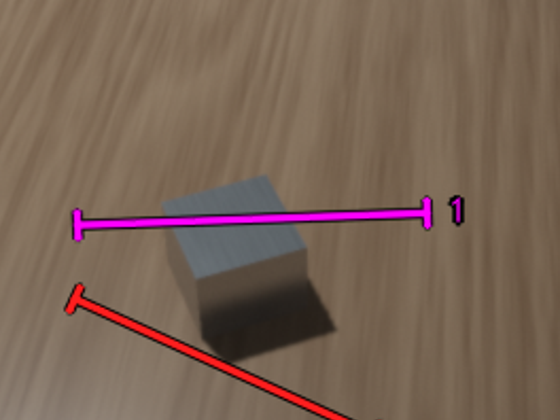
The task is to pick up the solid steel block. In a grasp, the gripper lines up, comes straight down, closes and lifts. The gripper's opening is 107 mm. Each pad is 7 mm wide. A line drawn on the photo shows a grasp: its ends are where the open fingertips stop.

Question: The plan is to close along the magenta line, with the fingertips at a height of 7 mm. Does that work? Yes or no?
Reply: No
